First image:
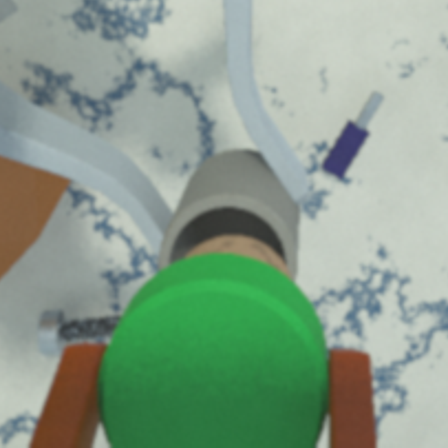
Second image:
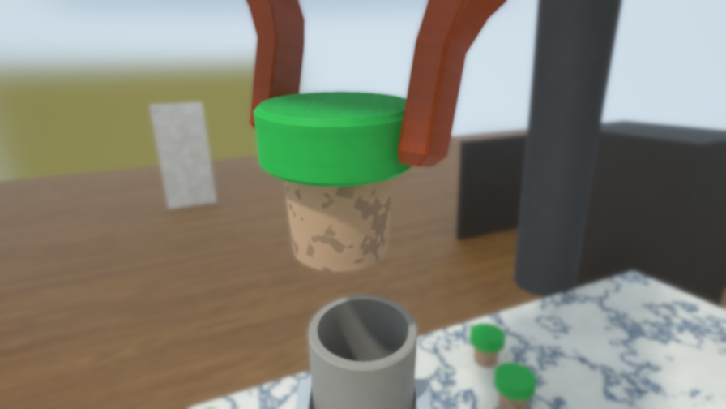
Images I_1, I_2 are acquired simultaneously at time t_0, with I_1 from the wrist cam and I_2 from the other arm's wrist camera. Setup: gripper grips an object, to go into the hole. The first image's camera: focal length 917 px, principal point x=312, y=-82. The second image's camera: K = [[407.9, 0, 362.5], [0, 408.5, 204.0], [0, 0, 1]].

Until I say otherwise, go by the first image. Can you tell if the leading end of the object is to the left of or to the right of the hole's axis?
Right
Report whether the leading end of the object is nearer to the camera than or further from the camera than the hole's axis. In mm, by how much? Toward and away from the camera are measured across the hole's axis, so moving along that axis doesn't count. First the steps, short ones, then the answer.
The first image: leading end at x=232, y=298, hole at x=227, y=265
The second image: leading end at x=340, y=245, hole at x=362, y=327
Let g be the gap along the axis, d the offset away from the first image's camera, and s the offset to the right in the first image
s ≈ 1.9 mm
In the first image it looks 4.4 mm out along the axis: 0.38 g + 0.92 d - 0.01 s = 4.4
In the second image it looks 15.8 mm out along the axis: 0.76 g + 0.45 d + 0.46 s = 15.8
Solving: g = 22.2 mm, d = -4.4 mm
Answer: Nearer, 4.4 mm
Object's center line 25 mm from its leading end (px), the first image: x=215, y=385
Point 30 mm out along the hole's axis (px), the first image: x=208, y=348
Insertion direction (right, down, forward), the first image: [0.00, -0.02, 1.00]
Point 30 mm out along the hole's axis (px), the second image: x=362, y=206
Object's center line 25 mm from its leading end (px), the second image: x=337, y=121
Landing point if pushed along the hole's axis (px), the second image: x=342, y=332
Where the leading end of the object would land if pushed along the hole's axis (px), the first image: x=243, y=243
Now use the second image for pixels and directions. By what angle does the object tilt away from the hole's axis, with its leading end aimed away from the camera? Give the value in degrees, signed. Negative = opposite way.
0
